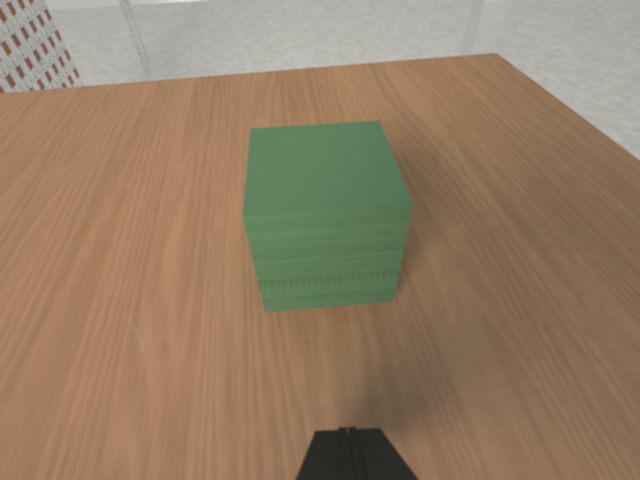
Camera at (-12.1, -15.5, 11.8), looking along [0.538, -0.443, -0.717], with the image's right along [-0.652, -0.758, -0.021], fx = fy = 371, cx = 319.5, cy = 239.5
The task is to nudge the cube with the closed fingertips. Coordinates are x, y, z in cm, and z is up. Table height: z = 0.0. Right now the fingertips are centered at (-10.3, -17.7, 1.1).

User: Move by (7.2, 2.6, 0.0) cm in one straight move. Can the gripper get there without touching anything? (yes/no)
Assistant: yes
